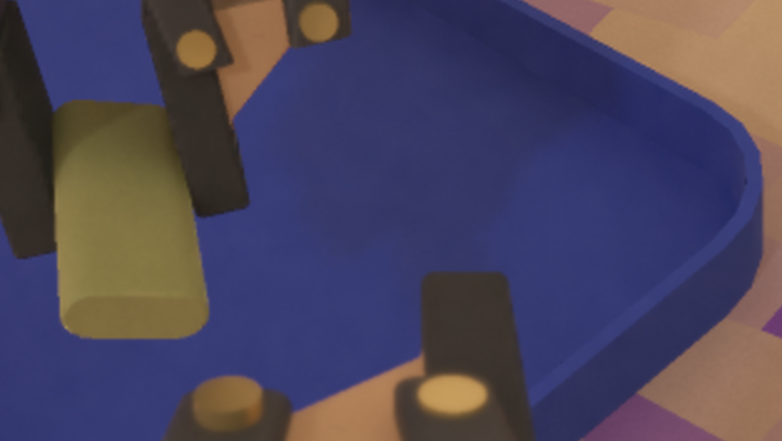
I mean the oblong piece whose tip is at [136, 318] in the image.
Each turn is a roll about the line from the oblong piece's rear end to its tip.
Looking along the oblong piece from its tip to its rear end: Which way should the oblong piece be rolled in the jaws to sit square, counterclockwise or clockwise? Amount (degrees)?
20° counterclockwise

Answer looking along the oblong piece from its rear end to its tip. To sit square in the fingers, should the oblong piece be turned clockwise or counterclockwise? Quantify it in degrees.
20° clockwise
